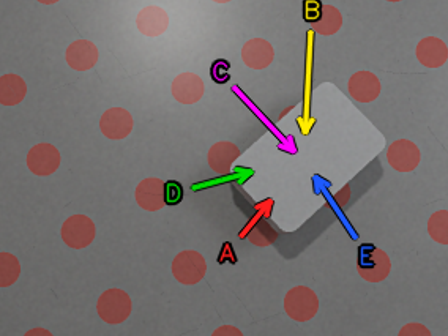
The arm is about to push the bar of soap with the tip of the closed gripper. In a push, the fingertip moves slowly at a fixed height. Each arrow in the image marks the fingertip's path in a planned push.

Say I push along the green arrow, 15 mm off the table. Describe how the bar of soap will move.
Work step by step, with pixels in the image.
The push goes from (193, 187) to (250, 172).
In the image, it goes mostly right.
The center of mass is at (304, 159).
The push's line passes through the center of mass.
Pushing right, through the center of mass, slides it with almost no turn.
Answer: It slides along with almost no turn.
